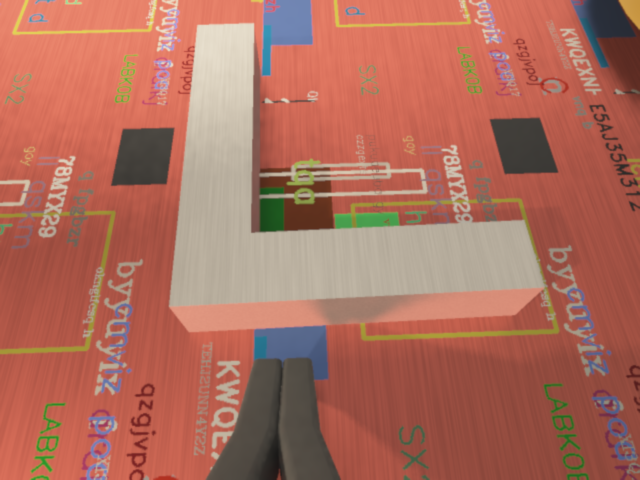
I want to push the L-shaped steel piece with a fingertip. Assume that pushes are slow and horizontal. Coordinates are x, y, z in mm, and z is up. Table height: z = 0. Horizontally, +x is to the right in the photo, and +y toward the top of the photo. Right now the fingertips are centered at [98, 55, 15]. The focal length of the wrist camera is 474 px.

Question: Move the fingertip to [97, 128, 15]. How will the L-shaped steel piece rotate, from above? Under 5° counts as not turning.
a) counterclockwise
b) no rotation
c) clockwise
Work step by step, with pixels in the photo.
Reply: The push goes from [283, 381] to [287, 187].
In the photo, it goes mostly up.
The center of mass is at [287, 205].
The push's line passes through the center of mass.
Pushing up, through the center of mass, slides it with almost no turn.
Answer: b

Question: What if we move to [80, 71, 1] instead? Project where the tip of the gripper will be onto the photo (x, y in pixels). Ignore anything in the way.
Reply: [237, 344]

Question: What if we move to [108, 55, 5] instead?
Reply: [313, 388]
